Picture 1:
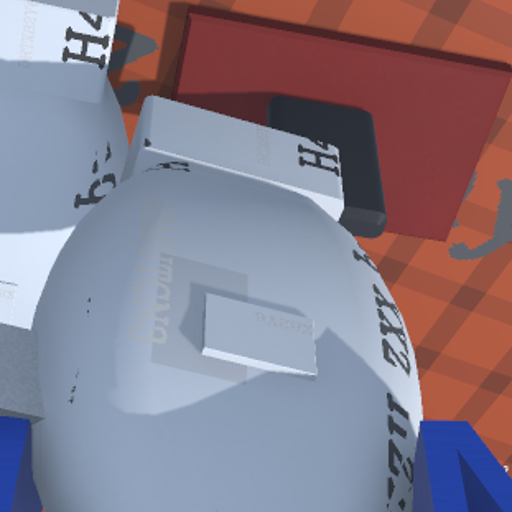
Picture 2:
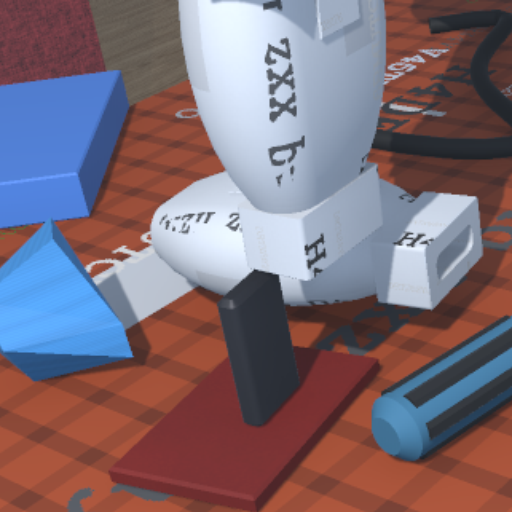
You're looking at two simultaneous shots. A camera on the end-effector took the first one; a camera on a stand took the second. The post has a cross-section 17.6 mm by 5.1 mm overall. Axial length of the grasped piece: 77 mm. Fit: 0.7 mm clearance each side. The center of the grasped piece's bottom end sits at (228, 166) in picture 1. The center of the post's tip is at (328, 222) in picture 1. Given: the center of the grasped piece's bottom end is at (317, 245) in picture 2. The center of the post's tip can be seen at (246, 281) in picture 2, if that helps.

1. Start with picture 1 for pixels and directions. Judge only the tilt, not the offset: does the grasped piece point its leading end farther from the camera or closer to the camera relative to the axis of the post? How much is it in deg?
Farther, 2 degrees
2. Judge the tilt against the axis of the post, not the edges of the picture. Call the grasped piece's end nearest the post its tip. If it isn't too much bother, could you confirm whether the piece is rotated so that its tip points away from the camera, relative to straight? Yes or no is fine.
Yes
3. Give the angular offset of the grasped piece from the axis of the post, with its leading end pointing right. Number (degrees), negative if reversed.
0
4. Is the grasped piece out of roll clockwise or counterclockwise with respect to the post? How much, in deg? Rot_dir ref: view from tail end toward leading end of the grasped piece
Clockwise, 6 degrees
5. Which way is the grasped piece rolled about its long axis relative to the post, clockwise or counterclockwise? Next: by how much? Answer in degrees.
Clockwise, 6 degrees
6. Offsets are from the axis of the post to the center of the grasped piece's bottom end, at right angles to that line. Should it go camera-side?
No.
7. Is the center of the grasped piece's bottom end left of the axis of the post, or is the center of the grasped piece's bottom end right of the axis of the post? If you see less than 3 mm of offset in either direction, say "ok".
Left
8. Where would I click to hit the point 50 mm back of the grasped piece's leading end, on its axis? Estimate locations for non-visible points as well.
(225, 407)
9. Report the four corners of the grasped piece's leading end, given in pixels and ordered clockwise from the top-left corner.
(146, 92), (340, 146), (302, 234), (118, 185)
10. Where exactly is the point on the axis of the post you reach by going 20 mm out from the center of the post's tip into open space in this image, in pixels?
(335, 311)
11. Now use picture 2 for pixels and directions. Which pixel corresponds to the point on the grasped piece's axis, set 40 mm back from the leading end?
(291, 56)
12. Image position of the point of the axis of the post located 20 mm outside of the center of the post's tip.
(227, 188)
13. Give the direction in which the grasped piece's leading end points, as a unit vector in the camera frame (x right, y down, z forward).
[0.08, 0.84, 0.54]
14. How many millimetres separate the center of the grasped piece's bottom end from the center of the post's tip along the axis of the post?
0.5 mm
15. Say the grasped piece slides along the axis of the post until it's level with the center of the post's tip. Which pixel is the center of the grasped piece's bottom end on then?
(317, 247)
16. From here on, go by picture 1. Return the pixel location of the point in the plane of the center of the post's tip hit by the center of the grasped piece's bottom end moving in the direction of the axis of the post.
(228, 164)
